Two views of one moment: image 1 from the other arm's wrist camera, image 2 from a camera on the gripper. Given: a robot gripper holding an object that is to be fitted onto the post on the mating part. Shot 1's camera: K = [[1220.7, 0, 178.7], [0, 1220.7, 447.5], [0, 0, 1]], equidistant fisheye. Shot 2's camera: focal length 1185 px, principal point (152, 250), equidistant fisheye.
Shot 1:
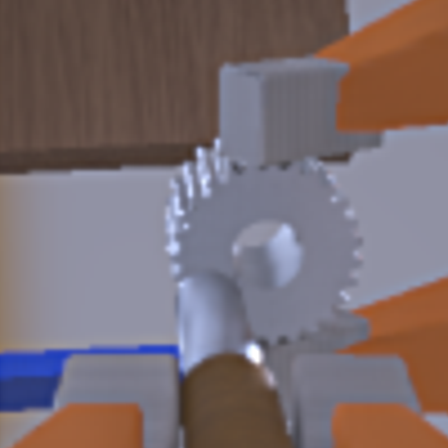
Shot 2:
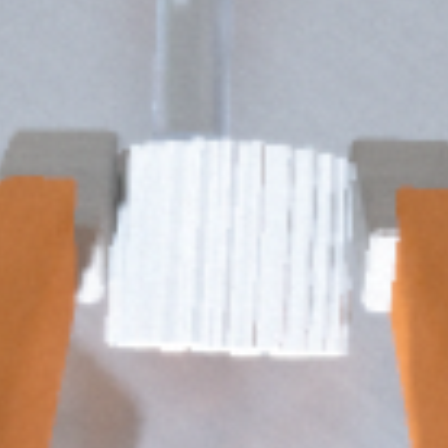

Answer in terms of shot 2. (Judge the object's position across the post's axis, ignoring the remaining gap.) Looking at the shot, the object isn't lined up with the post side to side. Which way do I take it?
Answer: Left

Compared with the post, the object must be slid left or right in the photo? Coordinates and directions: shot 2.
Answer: Left

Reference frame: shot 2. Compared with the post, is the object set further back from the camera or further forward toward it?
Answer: Further forward

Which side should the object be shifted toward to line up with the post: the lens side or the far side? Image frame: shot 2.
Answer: the far side

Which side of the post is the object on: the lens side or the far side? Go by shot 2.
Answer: the lens side
